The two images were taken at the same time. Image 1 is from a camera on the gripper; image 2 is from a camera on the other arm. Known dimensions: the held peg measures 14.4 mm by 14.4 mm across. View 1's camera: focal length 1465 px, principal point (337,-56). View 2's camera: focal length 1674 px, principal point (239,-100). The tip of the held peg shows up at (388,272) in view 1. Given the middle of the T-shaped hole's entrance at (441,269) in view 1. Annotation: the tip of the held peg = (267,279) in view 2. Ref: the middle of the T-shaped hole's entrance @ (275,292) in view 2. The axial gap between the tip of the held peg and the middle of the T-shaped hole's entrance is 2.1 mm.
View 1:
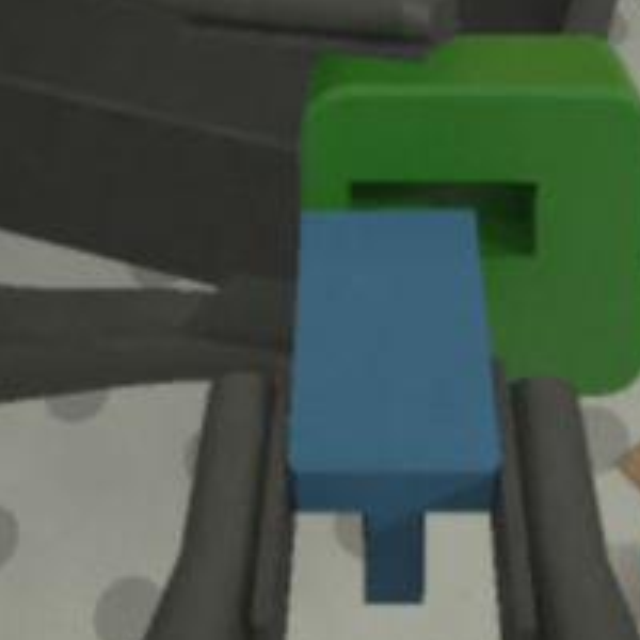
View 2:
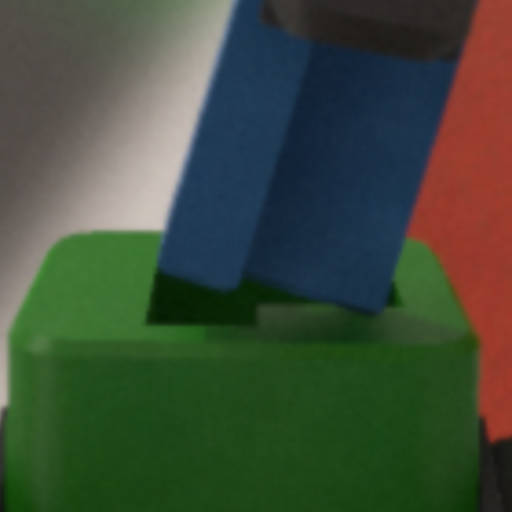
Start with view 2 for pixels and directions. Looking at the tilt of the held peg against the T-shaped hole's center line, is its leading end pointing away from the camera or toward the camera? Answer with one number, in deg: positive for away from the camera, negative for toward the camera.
-1

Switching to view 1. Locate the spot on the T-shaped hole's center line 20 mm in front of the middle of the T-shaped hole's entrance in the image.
(450,382)

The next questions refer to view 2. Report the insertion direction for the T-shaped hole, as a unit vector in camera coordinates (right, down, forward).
[-0.01, 1.00, 0.02]

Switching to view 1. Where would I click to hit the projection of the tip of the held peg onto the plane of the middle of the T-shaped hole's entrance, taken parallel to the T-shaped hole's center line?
(388,263)

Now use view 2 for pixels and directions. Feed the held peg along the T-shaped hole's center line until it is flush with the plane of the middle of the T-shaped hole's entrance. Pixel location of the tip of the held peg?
(267,311)

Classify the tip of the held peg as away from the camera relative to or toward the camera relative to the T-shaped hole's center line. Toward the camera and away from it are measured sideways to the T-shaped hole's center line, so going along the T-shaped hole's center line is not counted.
toward

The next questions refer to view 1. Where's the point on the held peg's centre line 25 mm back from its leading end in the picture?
(393,506)

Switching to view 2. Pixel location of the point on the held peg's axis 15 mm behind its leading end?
(338,53)

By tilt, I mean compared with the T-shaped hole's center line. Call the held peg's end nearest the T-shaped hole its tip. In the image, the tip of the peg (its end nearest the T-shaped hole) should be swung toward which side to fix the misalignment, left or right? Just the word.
right

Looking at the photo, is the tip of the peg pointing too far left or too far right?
It's pointing too far left.

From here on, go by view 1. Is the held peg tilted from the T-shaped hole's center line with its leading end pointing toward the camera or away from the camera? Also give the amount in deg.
toward, 16°

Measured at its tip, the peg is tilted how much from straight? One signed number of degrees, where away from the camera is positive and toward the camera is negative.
-16°
